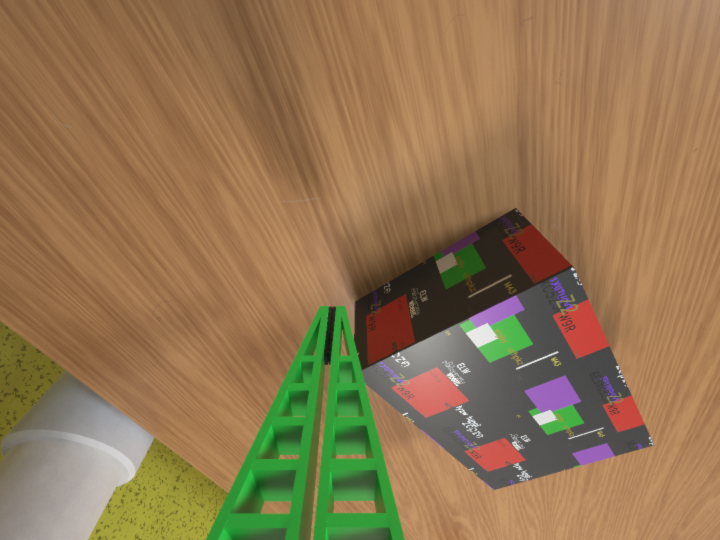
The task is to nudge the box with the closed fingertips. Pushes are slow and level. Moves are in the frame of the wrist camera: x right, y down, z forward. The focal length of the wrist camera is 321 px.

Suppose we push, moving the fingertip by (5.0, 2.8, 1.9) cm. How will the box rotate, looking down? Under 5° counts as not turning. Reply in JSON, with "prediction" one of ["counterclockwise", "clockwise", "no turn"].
{"prediction": "no turn"}

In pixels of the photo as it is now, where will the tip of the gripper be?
(446, 366)

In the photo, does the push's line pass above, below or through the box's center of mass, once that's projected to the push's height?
Through it
